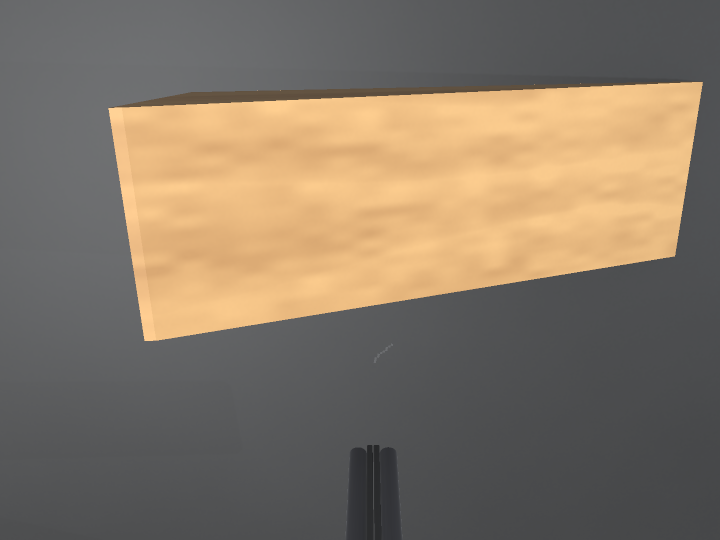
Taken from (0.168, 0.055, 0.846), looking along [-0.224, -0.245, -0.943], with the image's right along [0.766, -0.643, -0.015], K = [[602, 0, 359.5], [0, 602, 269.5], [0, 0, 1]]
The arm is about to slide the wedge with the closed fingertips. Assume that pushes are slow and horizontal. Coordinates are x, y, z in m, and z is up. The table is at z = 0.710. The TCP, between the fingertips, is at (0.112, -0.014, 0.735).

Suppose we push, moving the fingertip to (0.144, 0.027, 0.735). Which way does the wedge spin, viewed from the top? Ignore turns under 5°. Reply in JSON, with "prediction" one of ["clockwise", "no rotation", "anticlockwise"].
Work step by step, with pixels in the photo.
The push goes from (373, 483) to (369, 259).
In the photo, it goes mostly up.
The center of mass is at (369, 190). Projected to the push's height, it's at (369, 201).
The push's line passes through the center of mass.
Pushing up, through the center of mass, slides it with almost no turn.
Answer: {"prediction": "no rotation"}
